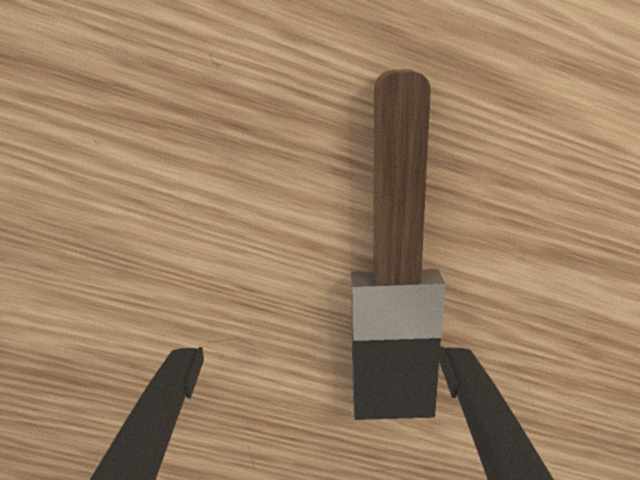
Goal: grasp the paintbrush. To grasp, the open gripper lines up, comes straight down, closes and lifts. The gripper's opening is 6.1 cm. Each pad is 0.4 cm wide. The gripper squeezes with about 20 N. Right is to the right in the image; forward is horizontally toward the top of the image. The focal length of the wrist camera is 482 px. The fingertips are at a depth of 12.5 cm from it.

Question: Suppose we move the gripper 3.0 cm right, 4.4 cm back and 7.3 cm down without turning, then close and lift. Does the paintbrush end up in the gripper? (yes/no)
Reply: yes
